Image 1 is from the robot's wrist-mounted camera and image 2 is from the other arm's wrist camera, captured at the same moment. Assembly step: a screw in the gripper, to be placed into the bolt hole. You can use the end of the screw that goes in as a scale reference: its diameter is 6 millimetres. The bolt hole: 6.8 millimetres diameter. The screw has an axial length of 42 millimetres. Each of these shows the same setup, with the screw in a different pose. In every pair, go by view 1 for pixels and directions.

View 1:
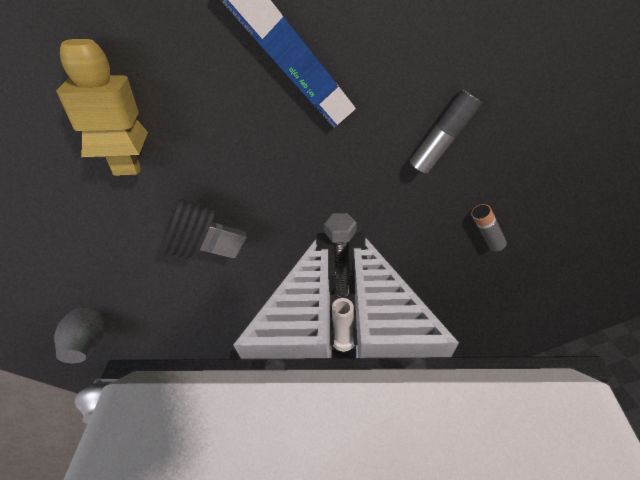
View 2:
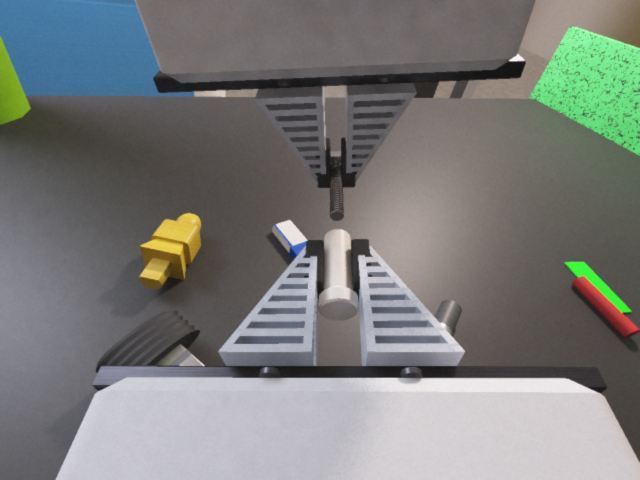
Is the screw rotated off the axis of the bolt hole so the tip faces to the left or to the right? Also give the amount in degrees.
0 degrees
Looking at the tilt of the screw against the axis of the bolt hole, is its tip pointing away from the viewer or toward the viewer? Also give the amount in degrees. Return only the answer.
0 degrees
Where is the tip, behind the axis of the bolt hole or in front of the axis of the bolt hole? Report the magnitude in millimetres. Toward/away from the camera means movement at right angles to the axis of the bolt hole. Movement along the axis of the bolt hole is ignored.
0.0 mm
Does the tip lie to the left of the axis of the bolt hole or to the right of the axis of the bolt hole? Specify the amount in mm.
0.0 mm
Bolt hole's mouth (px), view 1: [342, 307]
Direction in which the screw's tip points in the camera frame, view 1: [0.06, 0.67, 0.74]

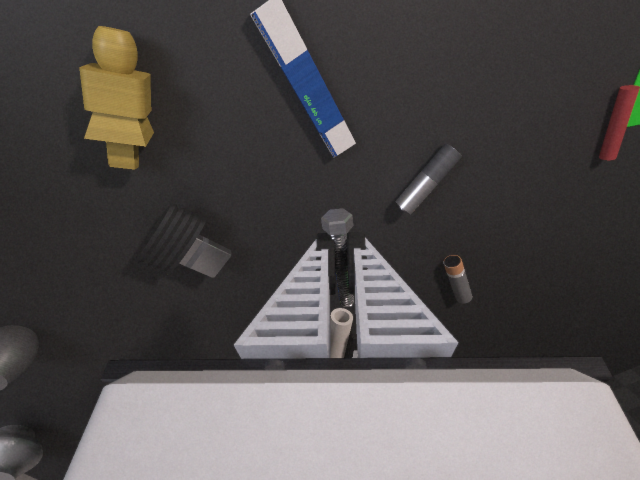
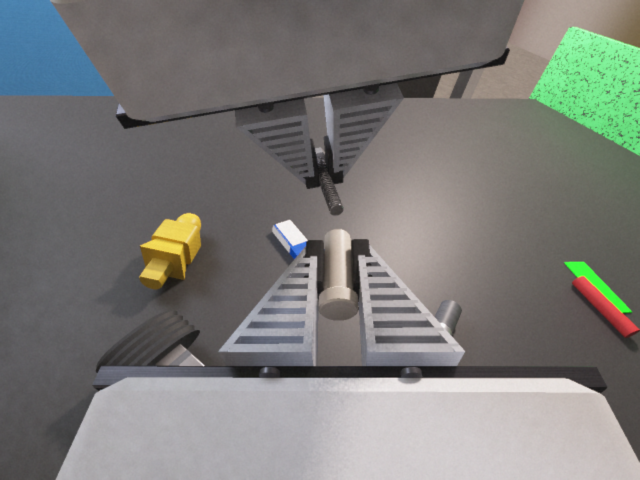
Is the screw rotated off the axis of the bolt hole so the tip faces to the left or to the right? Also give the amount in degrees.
13 degrees right
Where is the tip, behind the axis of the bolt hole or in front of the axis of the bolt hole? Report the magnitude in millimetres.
3.3 mm in front
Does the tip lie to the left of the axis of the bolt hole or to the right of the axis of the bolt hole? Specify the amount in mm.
0.8 mm right
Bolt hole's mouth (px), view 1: [341, 316]
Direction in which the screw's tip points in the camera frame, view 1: [0.13, 0.81, 0.57]

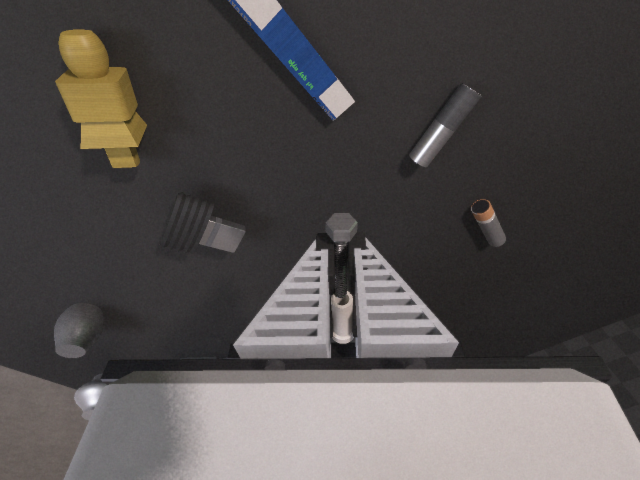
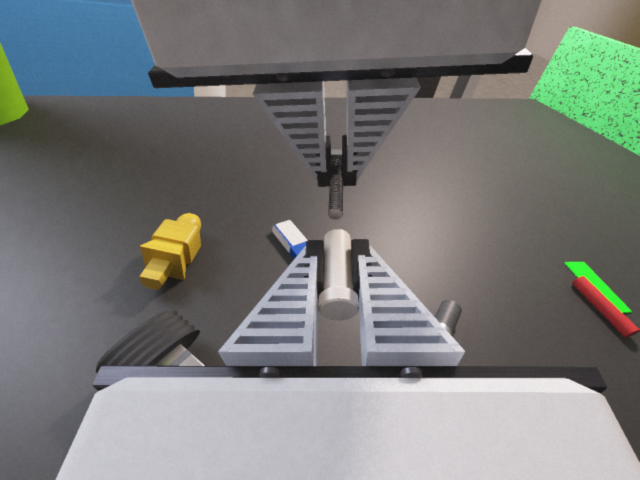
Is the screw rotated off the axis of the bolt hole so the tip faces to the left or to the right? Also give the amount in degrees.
2 degrees left
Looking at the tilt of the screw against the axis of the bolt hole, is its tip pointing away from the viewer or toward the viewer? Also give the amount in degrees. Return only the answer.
1 degree toward
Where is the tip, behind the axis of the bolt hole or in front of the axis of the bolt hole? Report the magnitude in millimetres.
3.3 mm in front
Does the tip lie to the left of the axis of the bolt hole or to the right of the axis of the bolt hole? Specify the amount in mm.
0.6 mm left
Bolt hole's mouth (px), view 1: [341, 298]
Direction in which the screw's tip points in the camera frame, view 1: [0.03, 0.69, 0.73]

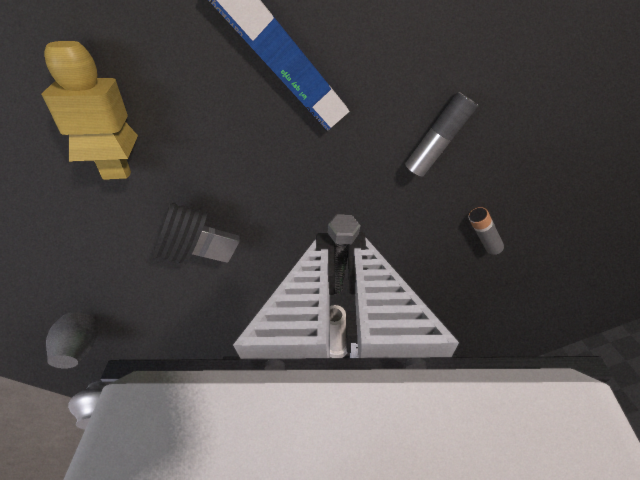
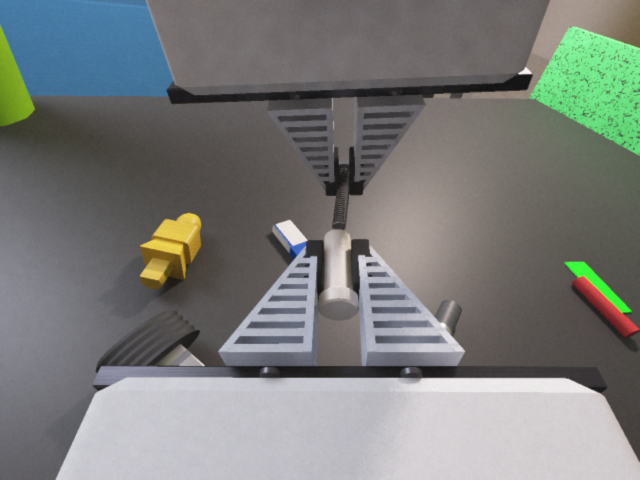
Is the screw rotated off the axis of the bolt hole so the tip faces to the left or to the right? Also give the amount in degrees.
6 degrees left
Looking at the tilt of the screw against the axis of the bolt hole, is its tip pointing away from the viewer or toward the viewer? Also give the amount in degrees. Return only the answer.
3 degrees away
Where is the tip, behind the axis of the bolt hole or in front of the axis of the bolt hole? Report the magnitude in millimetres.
5.5 mm behind
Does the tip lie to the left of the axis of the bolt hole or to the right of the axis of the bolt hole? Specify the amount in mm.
1.0 mm right
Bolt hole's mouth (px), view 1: [334, 314]
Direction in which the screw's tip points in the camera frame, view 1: [-0.04, 0.63, 0.77]

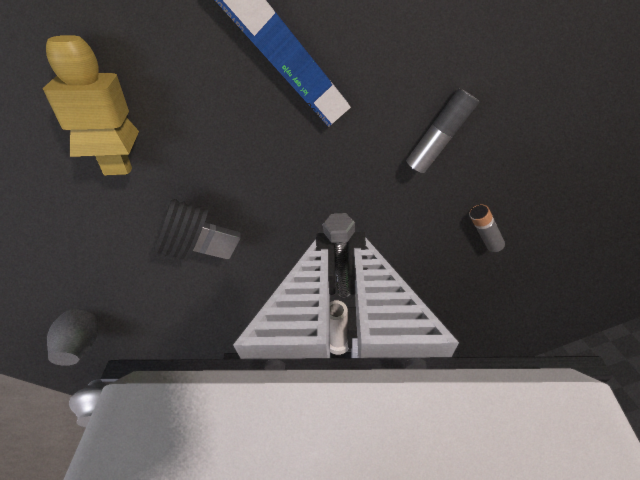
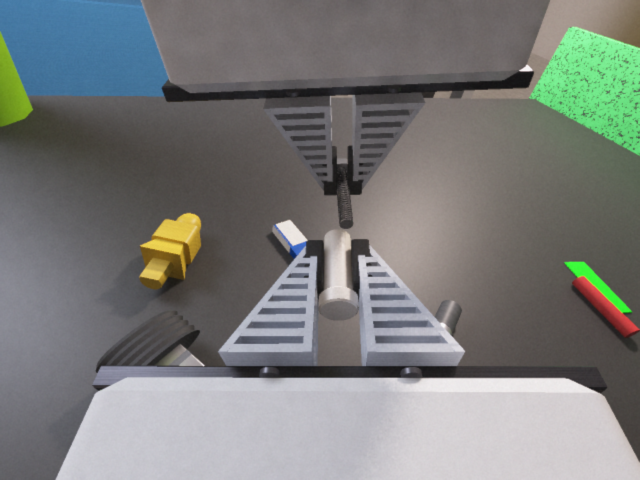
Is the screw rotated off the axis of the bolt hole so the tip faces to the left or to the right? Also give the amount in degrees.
2 degrees right
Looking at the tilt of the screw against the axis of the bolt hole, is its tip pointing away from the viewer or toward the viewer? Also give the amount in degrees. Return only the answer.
0 degrees
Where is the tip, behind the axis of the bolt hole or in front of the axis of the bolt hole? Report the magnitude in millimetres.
2.5 mm behind
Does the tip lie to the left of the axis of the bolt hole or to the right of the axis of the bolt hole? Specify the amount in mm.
3.8 mm right
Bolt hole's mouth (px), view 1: [336, 310]
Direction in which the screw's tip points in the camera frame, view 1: [0.10, 0.67, 0.73]

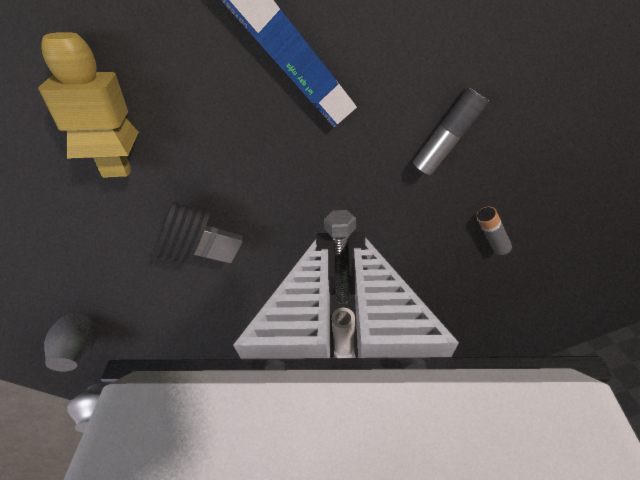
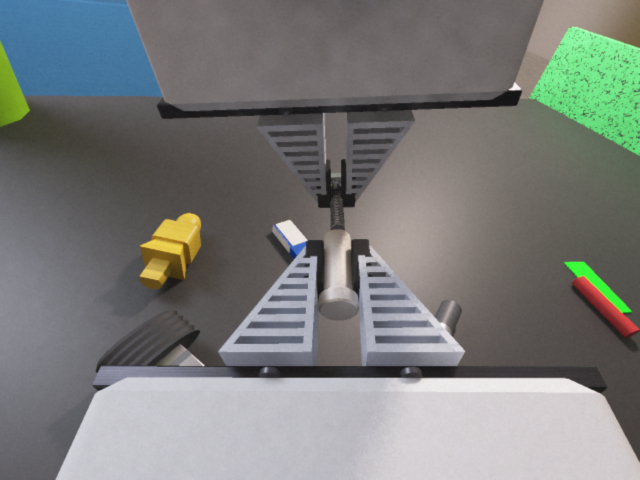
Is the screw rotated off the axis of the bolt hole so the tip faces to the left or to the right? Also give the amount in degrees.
1 degree right
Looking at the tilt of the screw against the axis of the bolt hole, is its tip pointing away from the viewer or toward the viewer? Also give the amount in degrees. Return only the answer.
8 degrees toward
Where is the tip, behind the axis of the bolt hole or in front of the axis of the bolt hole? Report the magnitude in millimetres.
3.9 mm behind
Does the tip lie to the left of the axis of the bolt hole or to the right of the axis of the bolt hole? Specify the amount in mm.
0.2 mm right
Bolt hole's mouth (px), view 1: [343, 317]
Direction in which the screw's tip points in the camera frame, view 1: [0.07, 0.77, 0.63]
